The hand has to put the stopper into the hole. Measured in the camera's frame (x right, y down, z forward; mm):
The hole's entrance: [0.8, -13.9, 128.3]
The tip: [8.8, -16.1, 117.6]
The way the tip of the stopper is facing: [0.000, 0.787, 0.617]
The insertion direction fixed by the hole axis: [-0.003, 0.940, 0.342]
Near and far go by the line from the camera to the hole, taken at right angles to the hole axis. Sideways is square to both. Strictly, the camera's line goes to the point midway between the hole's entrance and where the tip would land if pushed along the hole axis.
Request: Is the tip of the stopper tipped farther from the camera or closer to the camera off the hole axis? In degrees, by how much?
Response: farther, 18.1 degrees
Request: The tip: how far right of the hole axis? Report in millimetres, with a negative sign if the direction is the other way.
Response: 8.3
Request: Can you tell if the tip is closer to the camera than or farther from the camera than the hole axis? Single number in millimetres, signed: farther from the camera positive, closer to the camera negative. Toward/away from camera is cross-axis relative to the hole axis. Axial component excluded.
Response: -8.9
